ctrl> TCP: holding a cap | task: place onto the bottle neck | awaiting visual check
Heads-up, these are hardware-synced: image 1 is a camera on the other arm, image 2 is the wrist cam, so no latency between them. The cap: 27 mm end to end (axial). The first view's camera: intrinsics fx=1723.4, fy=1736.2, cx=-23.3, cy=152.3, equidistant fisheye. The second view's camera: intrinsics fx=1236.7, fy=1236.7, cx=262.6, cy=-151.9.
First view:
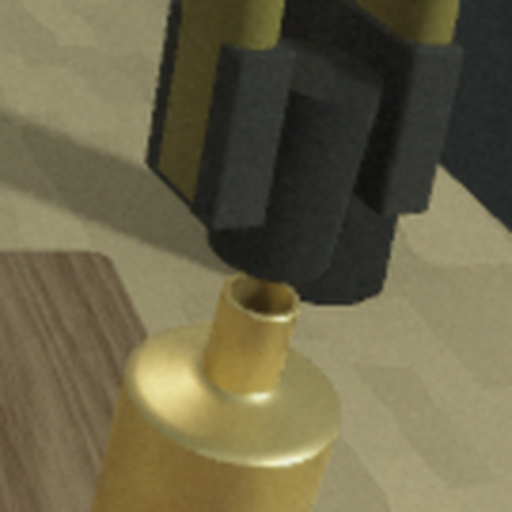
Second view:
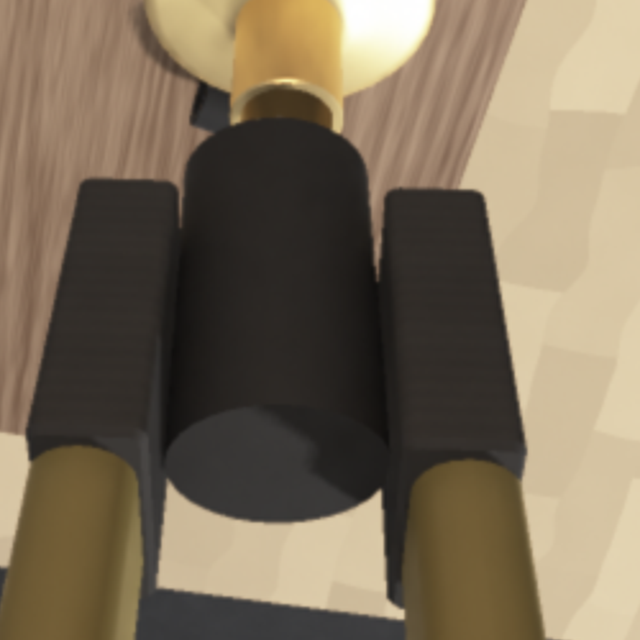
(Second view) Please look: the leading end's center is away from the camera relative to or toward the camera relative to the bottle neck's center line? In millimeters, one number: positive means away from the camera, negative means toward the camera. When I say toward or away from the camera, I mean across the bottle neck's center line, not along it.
-0.4
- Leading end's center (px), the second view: x=275, y=177
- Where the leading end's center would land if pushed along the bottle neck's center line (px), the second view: x=277, y=117
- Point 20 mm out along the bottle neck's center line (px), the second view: x=282, y=302
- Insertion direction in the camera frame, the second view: [0.03, -0.59, 0.81]
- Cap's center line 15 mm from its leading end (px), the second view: x=277, y=323
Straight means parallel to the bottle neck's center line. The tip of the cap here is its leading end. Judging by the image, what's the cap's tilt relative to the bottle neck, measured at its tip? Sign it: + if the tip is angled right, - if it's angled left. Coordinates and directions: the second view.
-2°
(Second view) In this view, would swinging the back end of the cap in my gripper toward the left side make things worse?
No
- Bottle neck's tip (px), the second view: x=286, y=120
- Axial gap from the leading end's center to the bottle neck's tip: 7.3 mm
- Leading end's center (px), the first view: x=267, y=249
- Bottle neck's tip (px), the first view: x=261, y=295
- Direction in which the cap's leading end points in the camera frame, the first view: [-0.17, 0.86, 0.49]
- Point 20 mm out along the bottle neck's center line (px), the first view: x=296, y=169
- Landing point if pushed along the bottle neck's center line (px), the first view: x=254, y=293
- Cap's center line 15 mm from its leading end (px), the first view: x=295, y=152
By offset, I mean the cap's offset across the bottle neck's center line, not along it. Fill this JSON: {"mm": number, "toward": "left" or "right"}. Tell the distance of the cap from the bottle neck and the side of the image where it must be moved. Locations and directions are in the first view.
{"mm": 1.0, "toward": "right"}
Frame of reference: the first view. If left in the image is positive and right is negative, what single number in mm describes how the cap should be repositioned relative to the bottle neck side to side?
-1.0 mm
